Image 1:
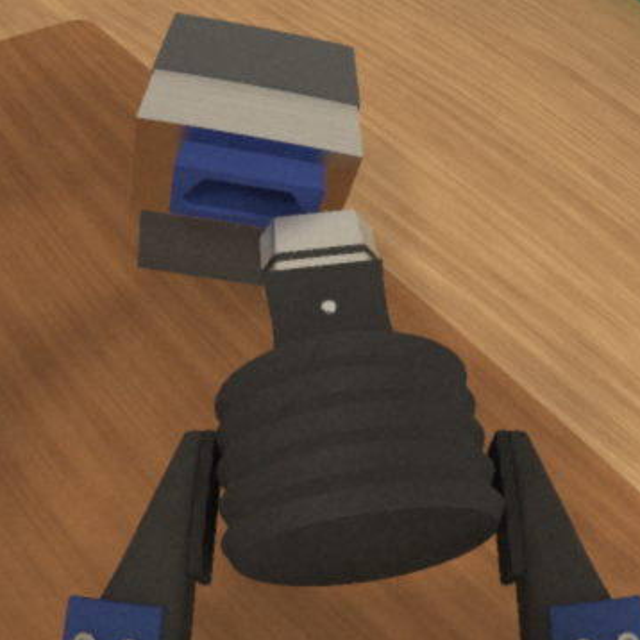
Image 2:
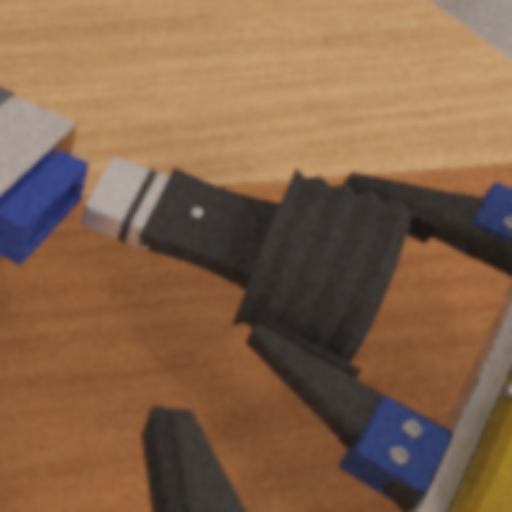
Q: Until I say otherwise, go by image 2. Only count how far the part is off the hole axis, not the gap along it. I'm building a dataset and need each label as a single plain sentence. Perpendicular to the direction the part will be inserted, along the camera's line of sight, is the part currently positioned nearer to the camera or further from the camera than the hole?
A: It is positioned further from the camera.
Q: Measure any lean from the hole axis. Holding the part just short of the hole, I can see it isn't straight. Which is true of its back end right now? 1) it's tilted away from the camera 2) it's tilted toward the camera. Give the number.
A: 1
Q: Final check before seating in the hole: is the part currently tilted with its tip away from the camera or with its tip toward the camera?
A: It is tilted with its tip 2° toward the camera.
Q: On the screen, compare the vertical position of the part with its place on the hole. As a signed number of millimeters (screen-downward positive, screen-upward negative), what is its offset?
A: -14 mm
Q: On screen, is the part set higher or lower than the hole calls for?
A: higher
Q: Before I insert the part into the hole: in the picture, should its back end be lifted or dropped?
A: Dropped
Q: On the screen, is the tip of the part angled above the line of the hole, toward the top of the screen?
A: No
